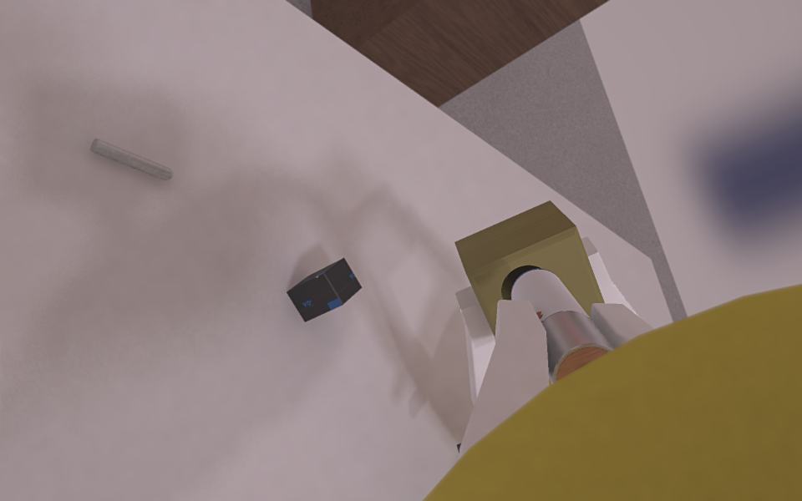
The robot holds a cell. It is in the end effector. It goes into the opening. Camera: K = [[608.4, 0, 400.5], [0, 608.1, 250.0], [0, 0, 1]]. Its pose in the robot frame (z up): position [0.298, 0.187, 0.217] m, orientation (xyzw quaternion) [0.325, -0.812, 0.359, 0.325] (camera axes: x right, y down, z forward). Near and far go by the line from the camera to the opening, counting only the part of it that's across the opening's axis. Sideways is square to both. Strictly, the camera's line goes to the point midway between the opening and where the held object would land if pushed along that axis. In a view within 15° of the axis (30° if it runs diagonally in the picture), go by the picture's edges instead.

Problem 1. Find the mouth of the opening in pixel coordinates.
(526, 289)
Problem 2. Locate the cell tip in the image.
(536, 292)
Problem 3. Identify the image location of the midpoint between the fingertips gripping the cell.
(559, 321)
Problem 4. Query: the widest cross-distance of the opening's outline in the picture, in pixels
52
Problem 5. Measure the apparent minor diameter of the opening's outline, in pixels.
46
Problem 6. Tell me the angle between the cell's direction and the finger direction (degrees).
0
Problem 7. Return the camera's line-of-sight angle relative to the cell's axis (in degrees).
23
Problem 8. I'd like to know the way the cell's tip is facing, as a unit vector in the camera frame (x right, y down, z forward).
[0.01, -0.26, 0.96]
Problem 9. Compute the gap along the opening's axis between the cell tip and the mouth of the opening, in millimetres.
27
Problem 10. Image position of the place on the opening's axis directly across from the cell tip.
(549, 327)
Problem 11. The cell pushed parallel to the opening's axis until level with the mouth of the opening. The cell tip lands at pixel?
(515, 258)
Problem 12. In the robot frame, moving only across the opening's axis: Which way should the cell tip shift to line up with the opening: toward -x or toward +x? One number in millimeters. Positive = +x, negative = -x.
-11
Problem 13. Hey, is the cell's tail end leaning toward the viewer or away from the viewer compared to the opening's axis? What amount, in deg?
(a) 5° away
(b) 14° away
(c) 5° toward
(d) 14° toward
c
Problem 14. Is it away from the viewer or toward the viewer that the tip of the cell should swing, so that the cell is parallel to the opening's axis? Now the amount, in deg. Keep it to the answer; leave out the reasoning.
5° toward
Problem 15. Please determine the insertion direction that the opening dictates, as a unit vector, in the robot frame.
[0.00, -0.92, -0.40]
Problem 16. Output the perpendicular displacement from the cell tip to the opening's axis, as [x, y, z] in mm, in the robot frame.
[-11.3, 1.1, -2.4]
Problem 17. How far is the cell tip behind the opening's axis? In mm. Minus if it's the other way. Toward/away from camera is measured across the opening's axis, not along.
-11
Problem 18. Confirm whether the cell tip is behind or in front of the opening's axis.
In front
